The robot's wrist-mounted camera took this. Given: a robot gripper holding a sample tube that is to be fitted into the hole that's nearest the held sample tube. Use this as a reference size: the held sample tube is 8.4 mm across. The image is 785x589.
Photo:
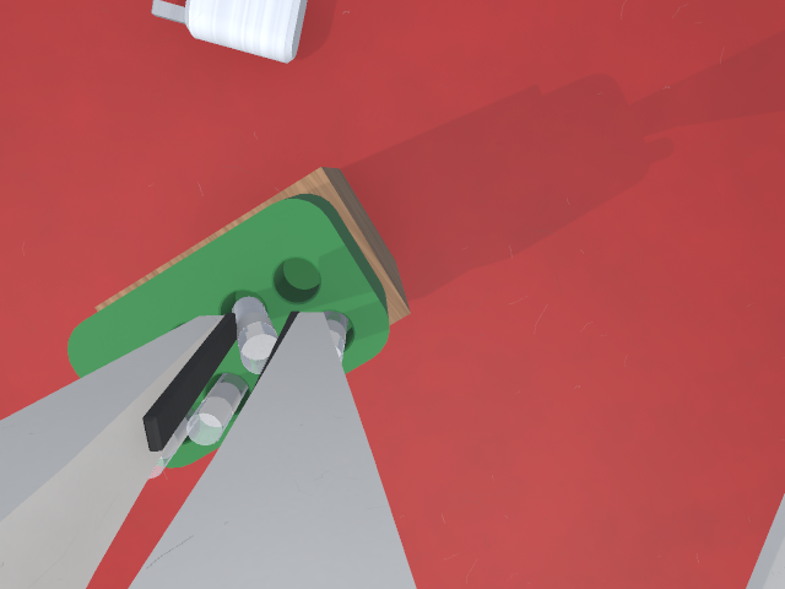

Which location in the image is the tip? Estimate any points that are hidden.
[248, 311]
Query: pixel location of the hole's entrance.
[243, 312]
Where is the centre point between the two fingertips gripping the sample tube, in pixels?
[264, 323]
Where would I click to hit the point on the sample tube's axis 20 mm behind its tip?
[254, 331]
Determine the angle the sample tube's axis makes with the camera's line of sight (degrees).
14.0°
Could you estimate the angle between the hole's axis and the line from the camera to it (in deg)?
19.9°
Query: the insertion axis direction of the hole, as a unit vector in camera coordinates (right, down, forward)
[-0.04, -0.22, 0.97]
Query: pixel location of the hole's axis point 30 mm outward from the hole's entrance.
[210, 349]
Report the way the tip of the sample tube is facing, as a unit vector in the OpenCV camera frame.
[-0.33, -0.20, 0.92]
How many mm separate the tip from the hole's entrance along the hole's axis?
1.2 mm
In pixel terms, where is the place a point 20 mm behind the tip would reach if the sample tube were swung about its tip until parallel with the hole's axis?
[229, 333]
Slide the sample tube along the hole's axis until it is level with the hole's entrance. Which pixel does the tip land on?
[249, 310]
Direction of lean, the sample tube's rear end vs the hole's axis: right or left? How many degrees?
right, 16.6°
